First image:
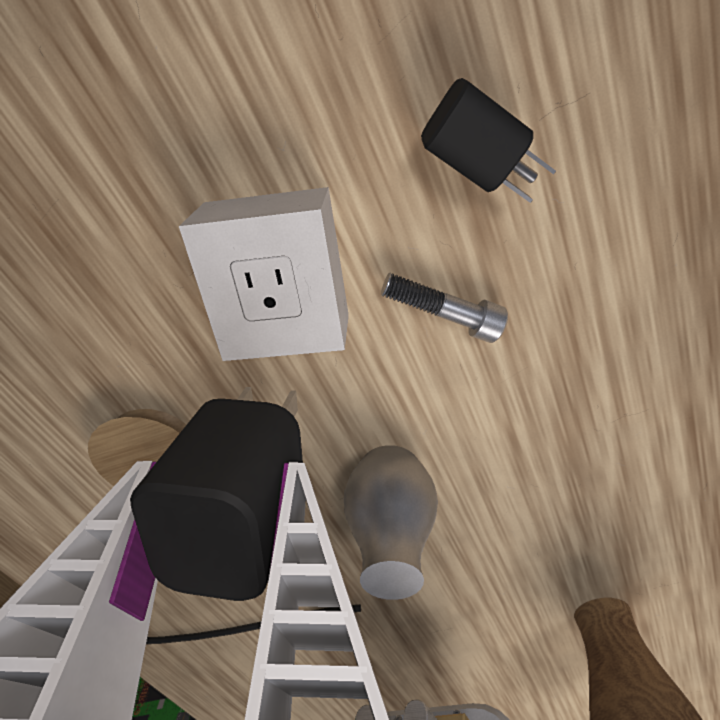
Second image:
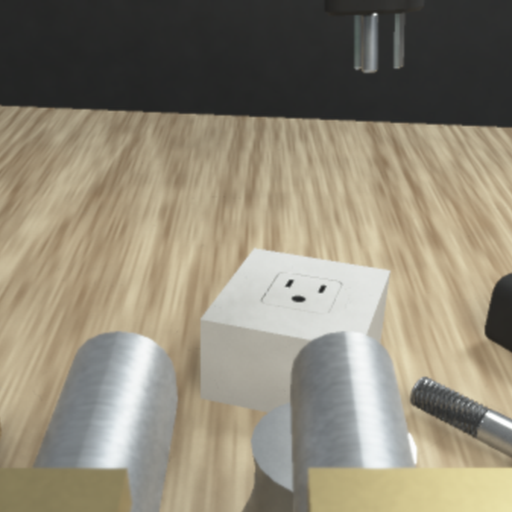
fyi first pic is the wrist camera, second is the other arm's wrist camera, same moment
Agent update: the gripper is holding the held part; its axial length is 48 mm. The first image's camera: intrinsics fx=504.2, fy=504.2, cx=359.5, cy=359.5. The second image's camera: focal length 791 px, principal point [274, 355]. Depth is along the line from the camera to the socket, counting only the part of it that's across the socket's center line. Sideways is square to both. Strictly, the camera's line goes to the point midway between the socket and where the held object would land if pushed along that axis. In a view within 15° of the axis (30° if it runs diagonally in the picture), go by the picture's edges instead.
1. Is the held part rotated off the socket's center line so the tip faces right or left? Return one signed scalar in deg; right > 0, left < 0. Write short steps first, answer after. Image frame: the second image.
Tip at [374, 69]
10 mm back along its center line: [375, 35]
If it were straight, that would be at [378, 35]
The difference has a component of 3.3 px left
At about 3.29 px/mm, that's 3.3 / 3.29 = 1.0 mm
Its tail end leans asin(1.0 / 10) = 6° that way, so its tip points right
Answer: 6

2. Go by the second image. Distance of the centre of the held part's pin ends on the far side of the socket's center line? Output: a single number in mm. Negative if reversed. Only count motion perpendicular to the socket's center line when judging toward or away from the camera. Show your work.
The second image: tip at [374, 69], socket at [302, 292]
The first image: tip at [274, 413], socket at [266, 289]
Let g be the gap along the axis, d the offset away from the second image's camera, and s the offset to the right in the second image
s ≈ 17.5 mm
In the second image it looks 70.3 mm out along the axis: 0.89 g + 0.46 d - 0.02 s = 70.3
In the first image it looks 30.4 mm out along the axis: 0.47 g - 0.63 d - 0.63 s = 30.4
Solving: g = 81.8 mm, d = -4.7 mm
Answer: -4.7

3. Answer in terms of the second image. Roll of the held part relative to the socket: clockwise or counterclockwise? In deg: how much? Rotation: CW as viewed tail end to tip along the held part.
6 degrees clockwise

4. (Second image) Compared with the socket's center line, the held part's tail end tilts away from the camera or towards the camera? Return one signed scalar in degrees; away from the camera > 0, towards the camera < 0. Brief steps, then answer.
If it were straight, the held part would be seen about 78° from end-on
It's seen about 85° from end-on
Its tail end leans 85 - 78 = 7° away from the camera, so its tip points towards the camera
Answer: 7
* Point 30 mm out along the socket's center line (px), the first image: [250, 324]
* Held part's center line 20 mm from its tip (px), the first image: [248, 458]
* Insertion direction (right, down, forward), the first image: [0.04, -0.54, 0.84]
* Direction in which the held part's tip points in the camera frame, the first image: [0.17, -0.47, 0.87]
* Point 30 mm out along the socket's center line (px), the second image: [308, 216]
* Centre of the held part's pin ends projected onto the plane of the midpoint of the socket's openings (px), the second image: [349, 302]
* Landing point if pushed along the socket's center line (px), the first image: [309, 288]

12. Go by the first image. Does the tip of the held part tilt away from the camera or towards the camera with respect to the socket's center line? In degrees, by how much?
1 degree away
